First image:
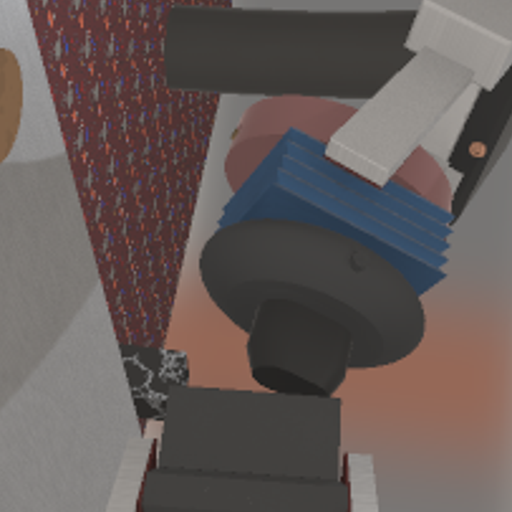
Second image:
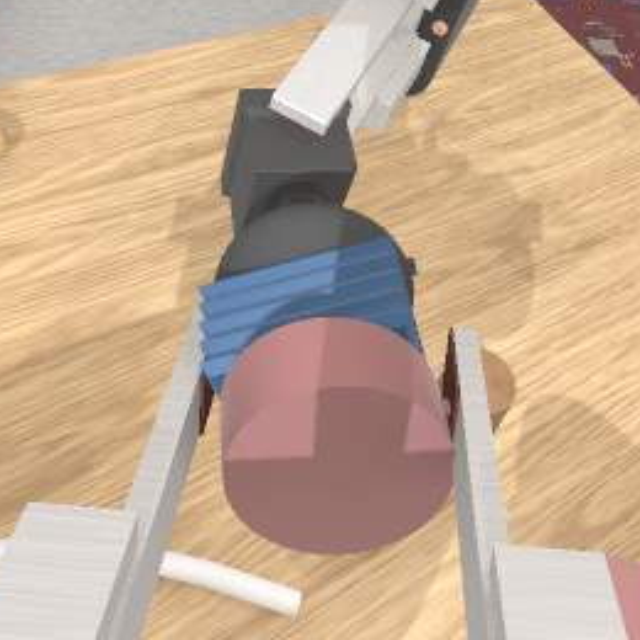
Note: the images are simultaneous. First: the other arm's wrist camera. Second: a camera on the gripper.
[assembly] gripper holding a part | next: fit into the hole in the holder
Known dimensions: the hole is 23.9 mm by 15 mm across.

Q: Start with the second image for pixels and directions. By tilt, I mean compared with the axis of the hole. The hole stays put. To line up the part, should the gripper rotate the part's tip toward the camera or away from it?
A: Rotate the tip 10.8° toward the camera.
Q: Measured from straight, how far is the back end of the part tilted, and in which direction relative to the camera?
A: 10.8°, toward the camera
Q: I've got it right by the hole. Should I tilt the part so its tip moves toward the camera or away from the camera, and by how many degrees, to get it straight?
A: Tip toward the camera, 10.8°
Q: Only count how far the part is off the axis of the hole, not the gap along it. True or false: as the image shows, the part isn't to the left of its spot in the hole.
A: True
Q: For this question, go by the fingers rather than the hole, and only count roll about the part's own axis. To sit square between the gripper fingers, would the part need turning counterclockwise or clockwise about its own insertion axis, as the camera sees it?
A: Clockwise
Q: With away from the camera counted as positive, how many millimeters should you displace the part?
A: 6.4 mm
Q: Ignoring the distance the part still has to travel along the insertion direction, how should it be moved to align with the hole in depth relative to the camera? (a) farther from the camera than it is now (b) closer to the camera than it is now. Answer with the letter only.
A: a
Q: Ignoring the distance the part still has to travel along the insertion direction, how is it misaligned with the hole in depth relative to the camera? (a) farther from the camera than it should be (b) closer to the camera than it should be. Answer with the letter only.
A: b
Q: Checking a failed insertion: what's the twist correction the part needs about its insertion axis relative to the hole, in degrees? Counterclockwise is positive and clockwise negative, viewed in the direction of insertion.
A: -23.5°
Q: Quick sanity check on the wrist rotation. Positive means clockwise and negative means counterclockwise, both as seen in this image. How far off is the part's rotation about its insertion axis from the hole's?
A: -23.5°
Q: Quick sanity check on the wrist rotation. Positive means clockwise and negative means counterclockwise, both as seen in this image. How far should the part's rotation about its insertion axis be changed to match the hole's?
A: 23.5°
